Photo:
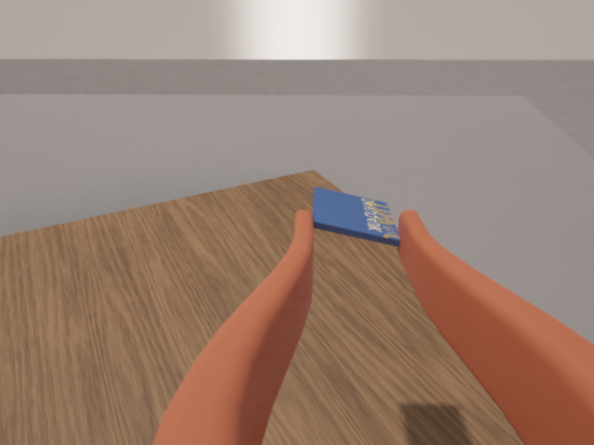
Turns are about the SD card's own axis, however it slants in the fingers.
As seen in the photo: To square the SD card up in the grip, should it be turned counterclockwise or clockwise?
Counterclockwise
